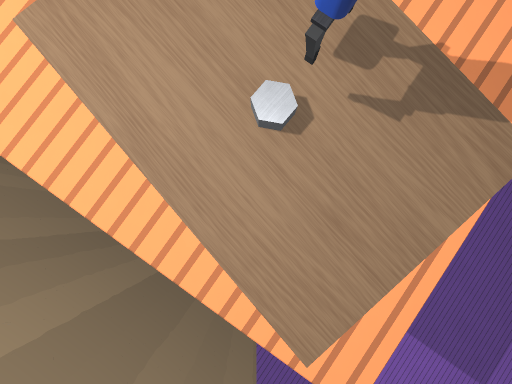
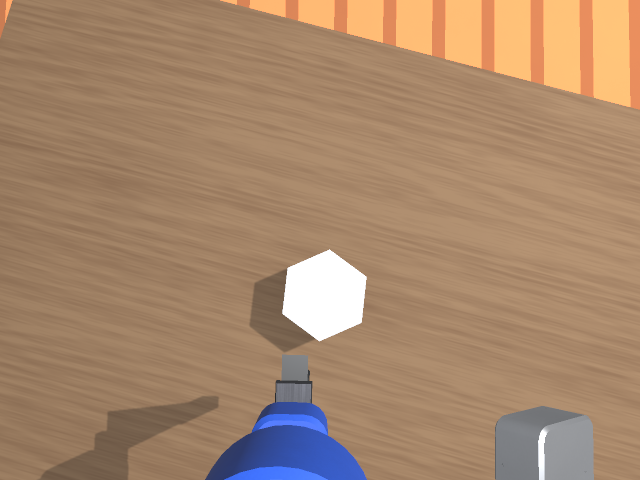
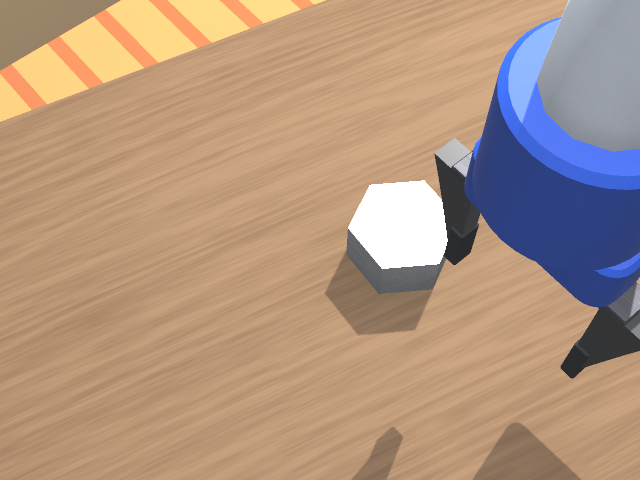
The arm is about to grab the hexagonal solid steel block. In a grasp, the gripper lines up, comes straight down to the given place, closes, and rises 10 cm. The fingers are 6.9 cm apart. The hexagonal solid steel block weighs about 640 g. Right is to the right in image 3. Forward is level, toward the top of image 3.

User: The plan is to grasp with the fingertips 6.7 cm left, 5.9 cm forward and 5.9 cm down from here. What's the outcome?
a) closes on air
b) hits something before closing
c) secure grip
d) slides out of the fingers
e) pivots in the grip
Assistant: d
